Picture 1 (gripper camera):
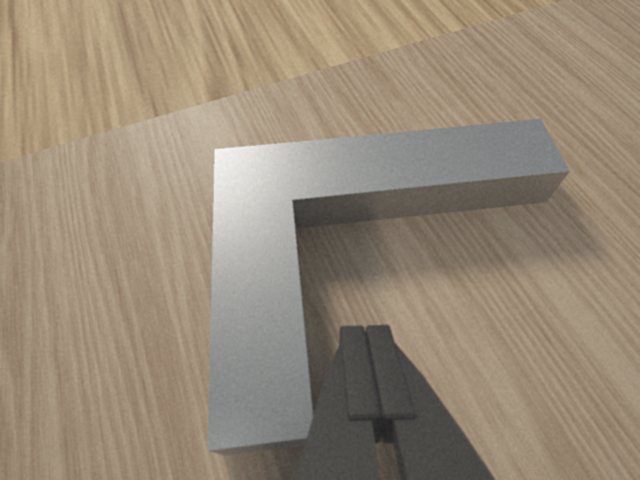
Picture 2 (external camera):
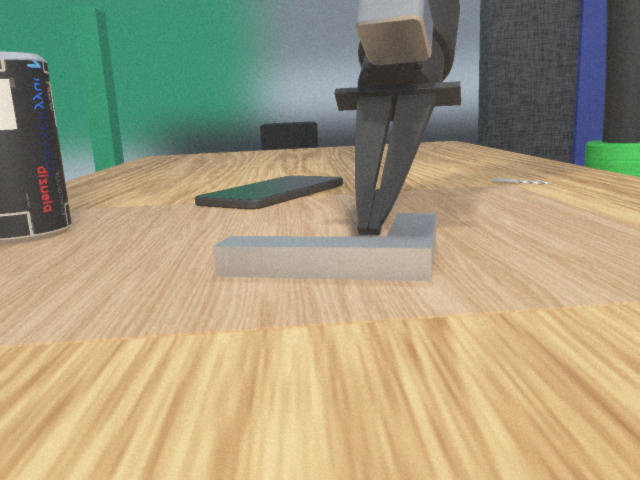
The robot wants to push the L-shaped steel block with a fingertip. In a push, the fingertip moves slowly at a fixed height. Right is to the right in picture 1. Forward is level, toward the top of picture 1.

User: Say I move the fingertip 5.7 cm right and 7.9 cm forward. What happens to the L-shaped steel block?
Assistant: It slides, and turns counterclockwise by about 20° (seen from above).

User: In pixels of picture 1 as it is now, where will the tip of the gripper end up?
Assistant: (515, 113)

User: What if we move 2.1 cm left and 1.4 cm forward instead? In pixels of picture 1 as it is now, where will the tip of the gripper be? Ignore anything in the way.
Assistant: (282, 285)

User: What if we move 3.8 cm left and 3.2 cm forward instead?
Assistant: (227, 230)

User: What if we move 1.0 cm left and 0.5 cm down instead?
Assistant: (323, 342)

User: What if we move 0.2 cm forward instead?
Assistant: (364, 329)
